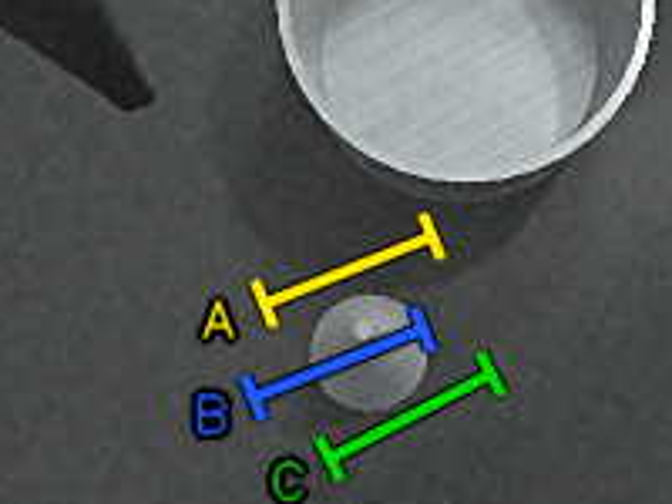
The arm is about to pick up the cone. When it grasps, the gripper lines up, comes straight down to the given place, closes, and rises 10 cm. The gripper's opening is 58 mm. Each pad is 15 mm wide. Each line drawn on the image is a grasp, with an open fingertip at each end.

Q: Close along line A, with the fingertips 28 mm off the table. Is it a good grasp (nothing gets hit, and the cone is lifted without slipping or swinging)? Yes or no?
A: No
